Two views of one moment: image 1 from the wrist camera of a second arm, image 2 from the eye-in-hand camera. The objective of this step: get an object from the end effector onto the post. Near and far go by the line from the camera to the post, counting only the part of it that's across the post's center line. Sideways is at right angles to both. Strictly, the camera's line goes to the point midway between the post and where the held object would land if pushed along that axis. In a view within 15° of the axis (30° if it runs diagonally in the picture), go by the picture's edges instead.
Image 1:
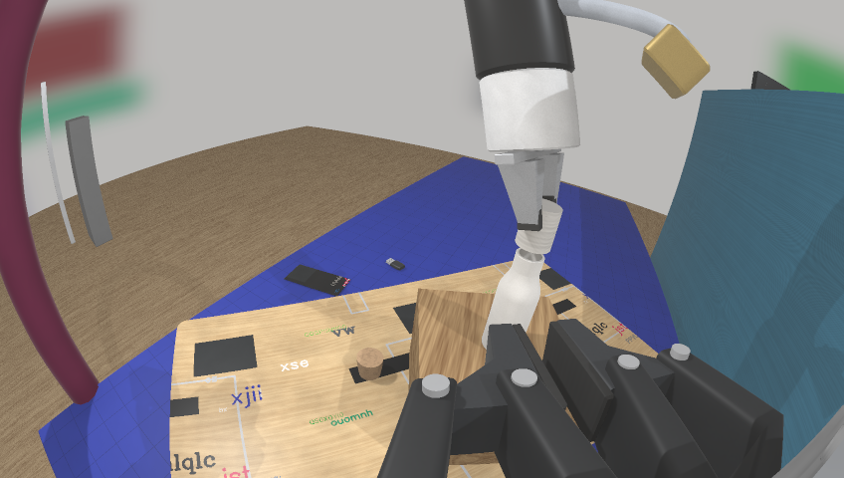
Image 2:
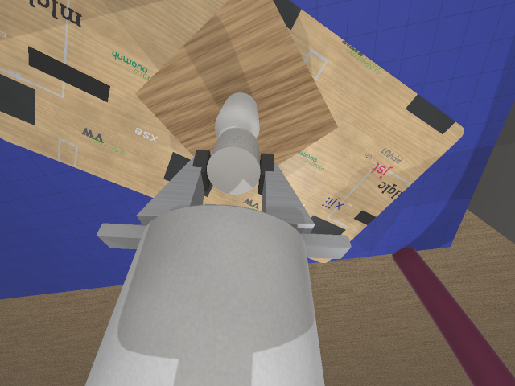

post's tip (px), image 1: [530, 254]
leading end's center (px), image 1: [532, 244]
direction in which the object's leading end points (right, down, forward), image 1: [-0.12, 0.88, 0.46]
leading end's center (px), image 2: [237, 149]
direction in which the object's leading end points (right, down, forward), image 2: [0.01, -0.54, 0.84]
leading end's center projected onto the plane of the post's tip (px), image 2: [238, 143]
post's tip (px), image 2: [234, 143]
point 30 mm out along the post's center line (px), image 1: [541, 218]
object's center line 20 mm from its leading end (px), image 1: [540, 220]
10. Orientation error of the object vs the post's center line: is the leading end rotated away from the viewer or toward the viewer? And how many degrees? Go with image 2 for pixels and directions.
0 degrees
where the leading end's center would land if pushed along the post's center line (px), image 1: [529, 255]
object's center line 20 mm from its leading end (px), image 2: [235, 162]
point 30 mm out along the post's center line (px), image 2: [230, 162]
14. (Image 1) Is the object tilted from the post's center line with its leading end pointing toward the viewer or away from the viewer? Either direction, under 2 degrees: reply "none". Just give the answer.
none
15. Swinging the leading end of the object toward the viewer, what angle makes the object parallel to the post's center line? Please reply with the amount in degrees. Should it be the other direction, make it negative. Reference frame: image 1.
0
